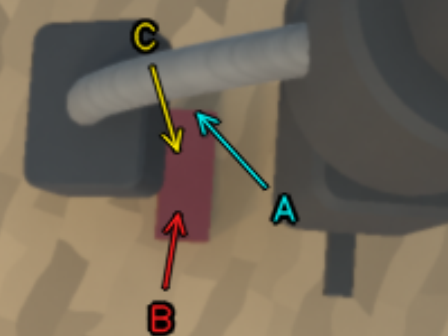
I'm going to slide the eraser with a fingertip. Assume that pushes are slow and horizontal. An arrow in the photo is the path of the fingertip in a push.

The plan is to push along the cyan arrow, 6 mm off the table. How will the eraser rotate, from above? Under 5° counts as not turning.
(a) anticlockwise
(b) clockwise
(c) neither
a
